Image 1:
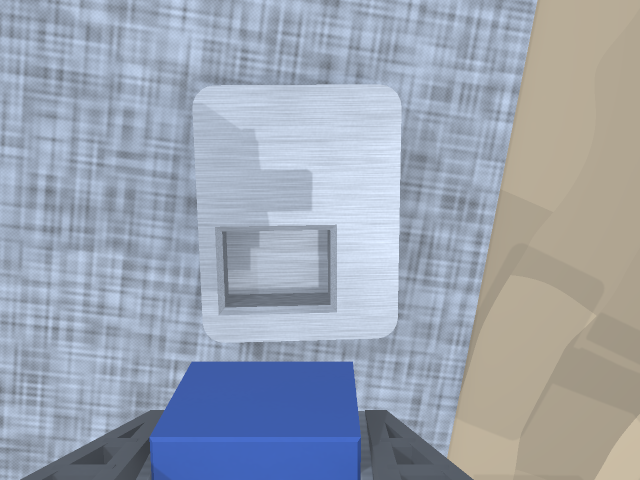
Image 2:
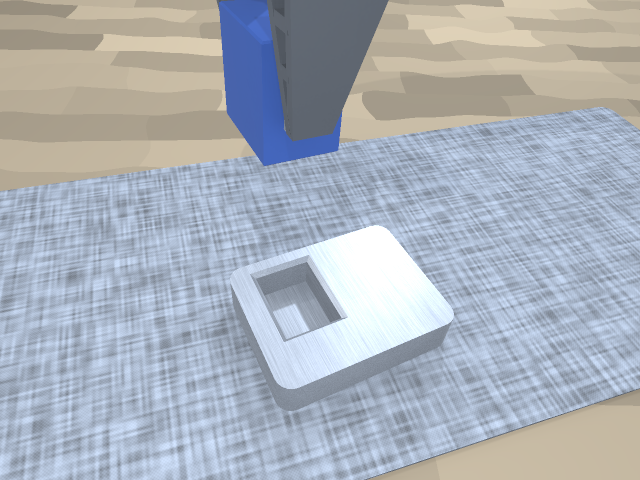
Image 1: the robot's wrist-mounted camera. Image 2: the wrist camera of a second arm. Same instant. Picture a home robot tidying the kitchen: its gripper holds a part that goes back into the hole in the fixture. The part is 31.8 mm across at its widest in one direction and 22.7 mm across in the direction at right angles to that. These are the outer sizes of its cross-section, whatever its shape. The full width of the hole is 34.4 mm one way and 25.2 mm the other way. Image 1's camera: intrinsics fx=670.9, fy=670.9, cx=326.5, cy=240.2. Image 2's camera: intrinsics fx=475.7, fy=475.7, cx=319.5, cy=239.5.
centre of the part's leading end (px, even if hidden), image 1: (273, 414)
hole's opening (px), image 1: (277, 270)
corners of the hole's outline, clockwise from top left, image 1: (221, 232), (330, 231), (331, 306), (224, 309)
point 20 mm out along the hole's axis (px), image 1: (276, 288)
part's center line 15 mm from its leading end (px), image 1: (266, 450)
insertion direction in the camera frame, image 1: [-0.06, -0.22, 0.97]
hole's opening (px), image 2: (297, 295)
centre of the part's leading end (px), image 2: (280, 132)
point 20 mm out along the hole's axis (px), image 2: (298, 264)
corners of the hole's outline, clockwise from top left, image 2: (255, 275), (307, 259), (342, 315), (286, 336)
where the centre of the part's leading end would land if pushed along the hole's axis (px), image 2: (281, 300)
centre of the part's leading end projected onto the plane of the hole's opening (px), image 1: (277, 293)
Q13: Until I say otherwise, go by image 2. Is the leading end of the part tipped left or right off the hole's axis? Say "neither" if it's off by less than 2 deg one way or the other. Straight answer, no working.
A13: neither
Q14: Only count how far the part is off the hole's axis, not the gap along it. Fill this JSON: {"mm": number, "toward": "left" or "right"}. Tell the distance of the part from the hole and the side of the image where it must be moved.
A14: {"mm": 7, "toward": "right"}
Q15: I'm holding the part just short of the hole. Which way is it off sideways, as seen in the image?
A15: Left.
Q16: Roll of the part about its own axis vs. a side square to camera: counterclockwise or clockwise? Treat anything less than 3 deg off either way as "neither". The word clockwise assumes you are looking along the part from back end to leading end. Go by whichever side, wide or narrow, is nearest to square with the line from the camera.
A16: counterclockwise
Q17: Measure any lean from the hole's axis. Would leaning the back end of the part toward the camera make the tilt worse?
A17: No
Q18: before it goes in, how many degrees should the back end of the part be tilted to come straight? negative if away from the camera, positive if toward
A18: +4°
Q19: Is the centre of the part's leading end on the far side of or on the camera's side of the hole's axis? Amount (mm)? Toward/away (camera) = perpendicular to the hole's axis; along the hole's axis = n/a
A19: 3 mm to the camera's side
